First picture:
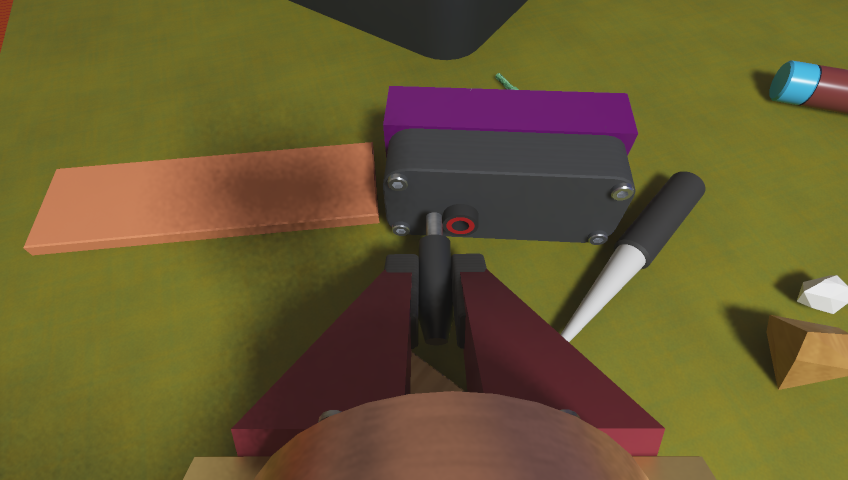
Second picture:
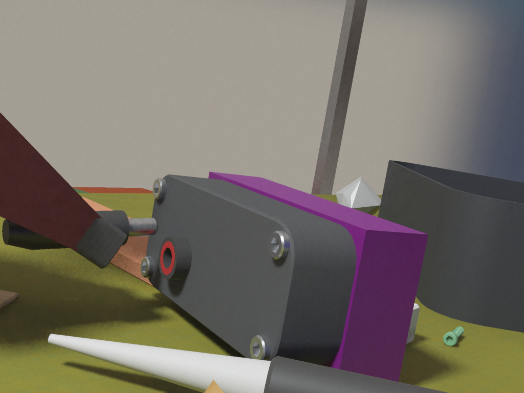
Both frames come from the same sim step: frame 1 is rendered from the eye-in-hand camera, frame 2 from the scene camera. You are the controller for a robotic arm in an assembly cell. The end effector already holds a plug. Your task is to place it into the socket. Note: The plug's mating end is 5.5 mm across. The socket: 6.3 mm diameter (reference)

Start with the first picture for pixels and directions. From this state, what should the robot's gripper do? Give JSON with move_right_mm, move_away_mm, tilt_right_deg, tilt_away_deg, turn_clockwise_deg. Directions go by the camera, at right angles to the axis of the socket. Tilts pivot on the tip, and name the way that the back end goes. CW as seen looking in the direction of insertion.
{"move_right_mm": 9.4, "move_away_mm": 7.4, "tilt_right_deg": -4, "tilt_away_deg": -5, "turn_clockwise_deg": 0}
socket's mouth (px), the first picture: [460, 225]
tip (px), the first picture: [433, 214]
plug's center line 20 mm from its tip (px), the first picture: [435, 266]
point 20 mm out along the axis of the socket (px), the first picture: [459, 274]
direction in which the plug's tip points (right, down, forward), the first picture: [0.00, -0.87, 0.49]
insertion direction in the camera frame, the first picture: [0.07, -0.83, 0.55]
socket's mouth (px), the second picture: [167, 258]
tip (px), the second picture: [155, 226]
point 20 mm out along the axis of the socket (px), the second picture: [103, 255]
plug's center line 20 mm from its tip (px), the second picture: [93, 228]
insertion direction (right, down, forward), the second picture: [0.85, 0.08, 0.53]
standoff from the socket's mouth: 1.2 mm
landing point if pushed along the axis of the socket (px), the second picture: [158, 226]
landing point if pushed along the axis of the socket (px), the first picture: [434, 212]

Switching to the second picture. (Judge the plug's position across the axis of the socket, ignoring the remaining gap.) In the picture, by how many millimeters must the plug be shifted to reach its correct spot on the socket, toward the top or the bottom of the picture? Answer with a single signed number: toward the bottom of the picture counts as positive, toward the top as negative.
+9.2 mm

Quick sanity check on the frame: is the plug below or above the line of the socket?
Above
